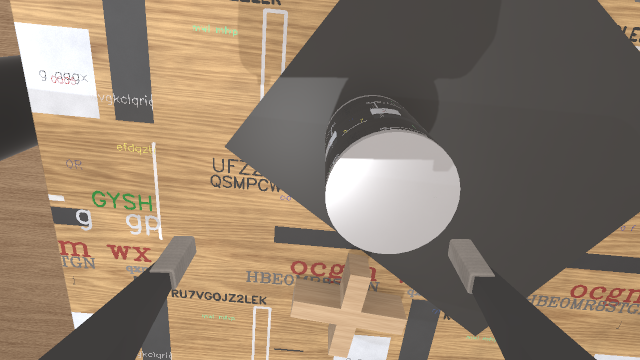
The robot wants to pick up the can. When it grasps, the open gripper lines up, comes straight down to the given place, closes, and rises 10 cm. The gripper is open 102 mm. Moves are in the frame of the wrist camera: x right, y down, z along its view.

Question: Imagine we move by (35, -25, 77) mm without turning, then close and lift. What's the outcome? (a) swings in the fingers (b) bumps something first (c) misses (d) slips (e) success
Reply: e

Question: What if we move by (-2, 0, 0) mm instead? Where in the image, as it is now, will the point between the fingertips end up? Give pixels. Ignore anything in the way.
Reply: (317, 245)

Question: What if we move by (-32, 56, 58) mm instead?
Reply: (264, 329)

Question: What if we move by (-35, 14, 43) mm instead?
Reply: (253, 258)

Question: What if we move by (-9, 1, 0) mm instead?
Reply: (299, 248)

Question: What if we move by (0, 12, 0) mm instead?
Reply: (321, 275)

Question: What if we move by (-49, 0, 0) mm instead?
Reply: (199, 245)

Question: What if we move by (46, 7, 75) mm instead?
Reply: (397, 235)

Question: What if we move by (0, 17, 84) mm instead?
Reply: (321, 249)
